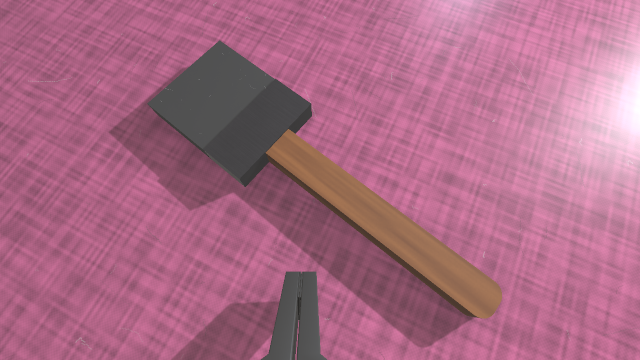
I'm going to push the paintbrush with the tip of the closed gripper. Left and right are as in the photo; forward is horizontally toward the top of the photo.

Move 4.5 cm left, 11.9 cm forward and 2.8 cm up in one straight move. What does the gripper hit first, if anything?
Nothing
